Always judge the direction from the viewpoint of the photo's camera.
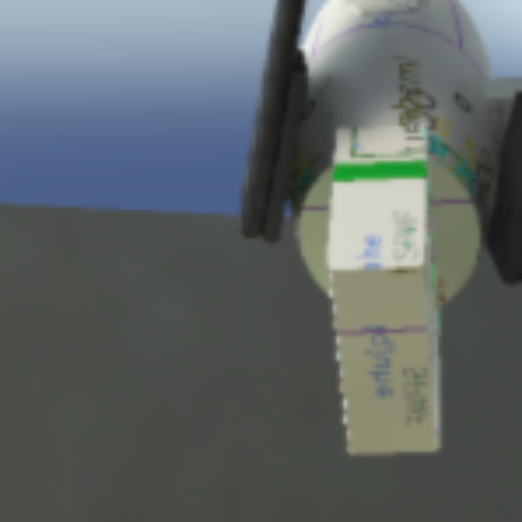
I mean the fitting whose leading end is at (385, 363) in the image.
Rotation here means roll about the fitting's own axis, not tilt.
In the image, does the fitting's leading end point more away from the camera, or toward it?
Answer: toward

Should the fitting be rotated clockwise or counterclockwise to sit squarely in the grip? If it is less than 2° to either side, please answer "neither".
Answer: clockwise
